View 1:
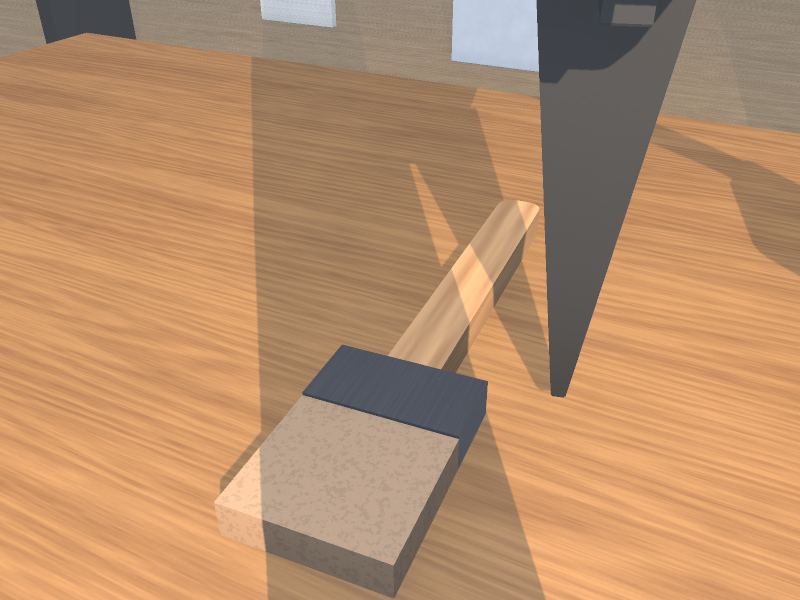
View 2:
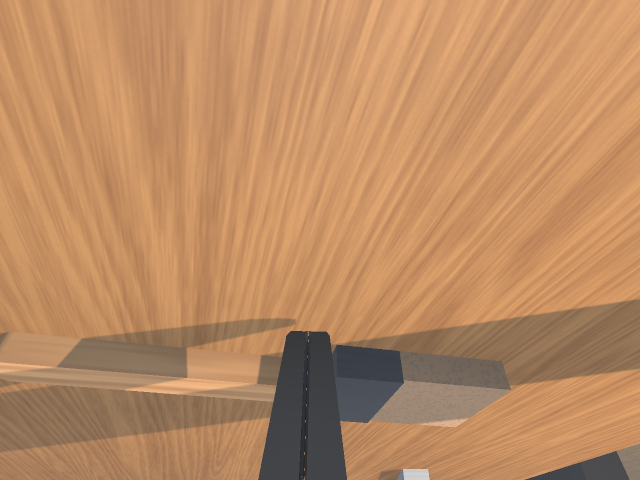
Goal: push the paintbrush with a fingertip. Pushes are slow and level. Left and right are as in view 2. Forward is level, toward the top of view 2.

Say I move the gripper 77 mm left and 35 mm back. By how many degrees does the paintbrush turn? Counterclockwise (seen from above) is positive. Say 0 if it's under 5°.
9

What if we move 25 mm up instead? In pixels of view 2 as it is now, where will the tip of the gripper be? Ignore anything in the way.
(306, 409)
